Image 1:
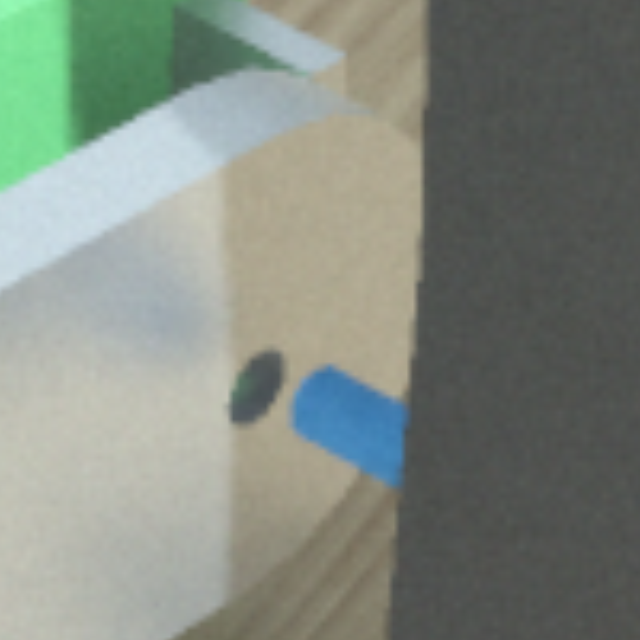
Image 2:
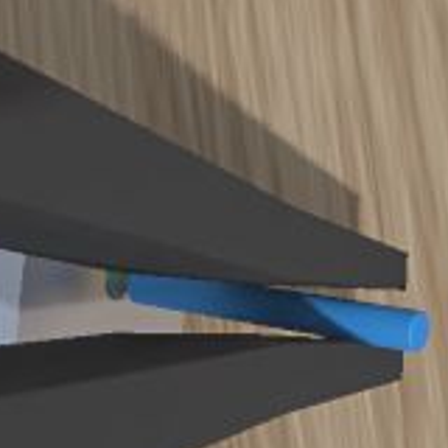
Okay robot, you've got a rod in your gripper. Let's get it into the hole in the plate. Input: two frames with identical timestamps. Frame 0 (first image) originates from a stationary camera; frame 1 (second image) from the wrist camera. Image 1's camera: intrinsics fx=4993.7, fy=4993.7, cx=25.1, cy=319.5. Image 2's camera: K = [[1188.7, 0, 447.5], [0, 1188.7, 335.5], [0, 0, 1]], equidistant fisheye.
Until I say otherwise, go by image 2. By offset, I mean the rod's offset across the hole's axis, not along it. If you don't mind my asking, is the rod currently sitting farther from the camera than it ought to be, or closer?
closer
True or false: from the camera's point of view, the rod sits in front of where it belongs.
True
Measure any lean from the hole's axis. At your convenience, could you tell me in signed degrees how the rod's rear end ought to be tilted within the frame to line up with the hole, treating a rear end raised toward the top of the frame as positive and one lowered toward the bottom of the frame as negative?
+3°
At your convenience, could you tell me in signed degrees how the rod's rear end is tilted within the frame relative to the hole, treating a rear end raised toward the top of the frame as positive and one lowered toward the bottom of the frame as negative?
-3°
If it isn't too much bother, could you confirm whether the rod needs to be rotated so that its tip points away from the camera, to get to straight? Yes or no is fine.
No
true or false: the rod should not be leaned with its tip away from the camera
true
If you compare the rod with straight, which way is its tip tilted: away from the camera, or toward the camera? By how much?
Away from the camera, 4 degrees
